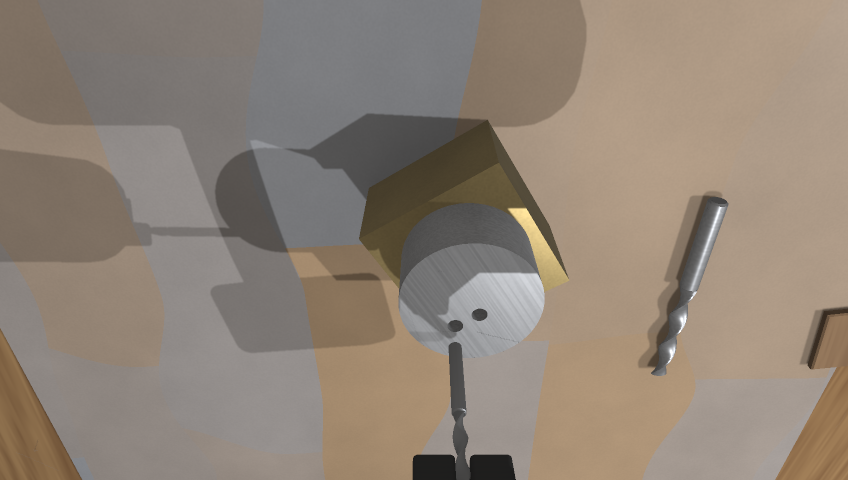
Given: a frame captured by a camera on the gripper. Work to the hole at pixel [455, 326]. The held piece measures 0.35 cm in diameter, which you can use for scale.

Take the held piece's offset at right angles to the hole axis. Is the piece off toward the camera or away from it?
away
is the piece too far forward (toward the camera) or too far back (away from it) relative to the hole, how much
too far back, 3.8 mm
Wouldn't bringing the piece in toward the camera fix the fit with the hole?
Yes
